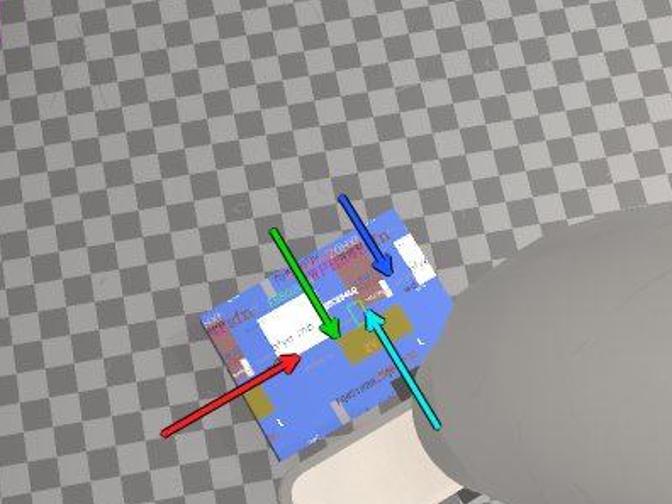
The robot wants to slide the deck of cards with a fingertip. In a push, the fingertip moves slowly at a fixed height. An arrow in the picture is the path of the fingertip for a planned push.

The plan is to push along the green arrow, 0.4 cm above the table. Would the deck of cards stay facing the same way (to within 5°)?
Yes
